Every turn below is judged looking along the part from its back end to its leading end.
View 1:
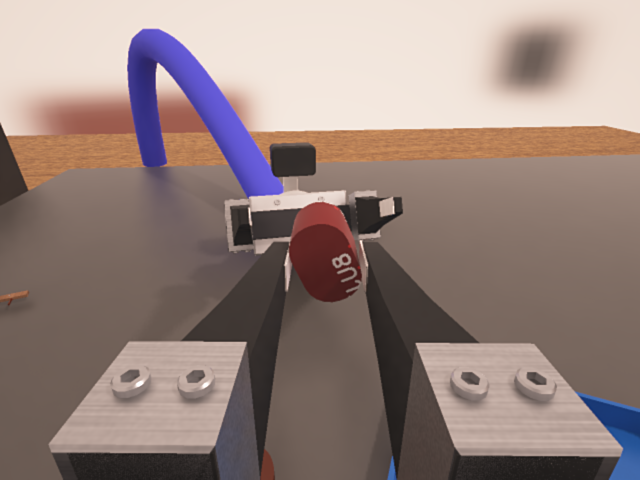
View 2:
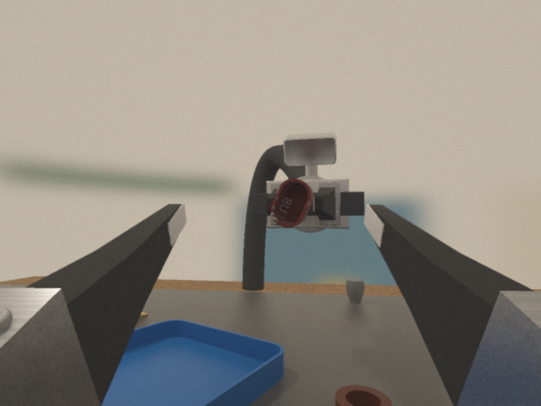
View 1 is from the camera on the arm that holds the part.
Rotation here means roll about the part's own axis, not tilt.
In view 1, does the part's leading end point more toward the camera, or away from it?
Away

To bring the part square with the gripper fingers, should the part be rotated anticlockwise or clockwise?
Clockwise

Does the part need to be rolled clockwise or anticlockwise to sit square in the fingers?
Clockwise

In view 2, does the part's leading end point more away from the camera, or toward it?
Toward
